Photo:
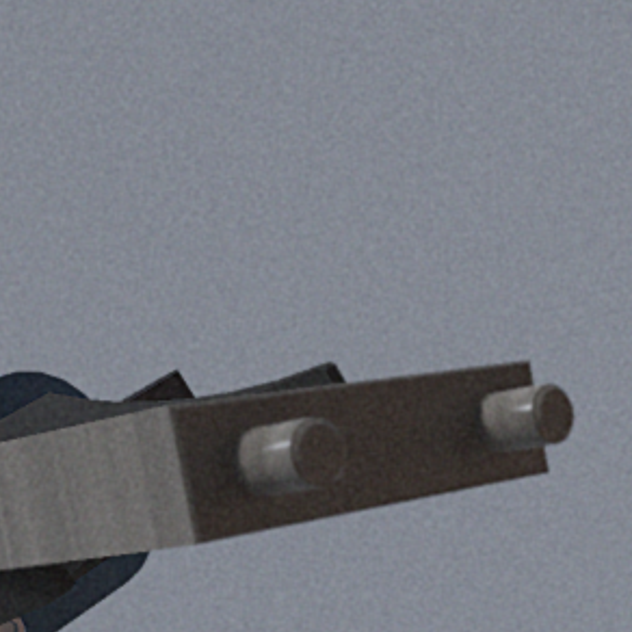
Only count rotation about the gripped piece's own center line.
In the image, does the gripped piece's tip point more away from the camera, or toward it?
toward

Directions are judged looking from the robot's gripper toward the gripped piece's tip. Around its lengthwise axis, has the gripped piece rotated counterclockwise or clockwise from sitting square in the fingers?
counterclockwise

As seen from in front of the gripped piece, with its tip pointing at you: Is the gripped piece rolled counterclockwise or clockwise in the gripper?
clockwise

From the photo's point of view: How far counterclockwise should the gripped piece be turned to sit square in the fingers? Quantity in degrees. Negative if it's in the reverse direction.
20
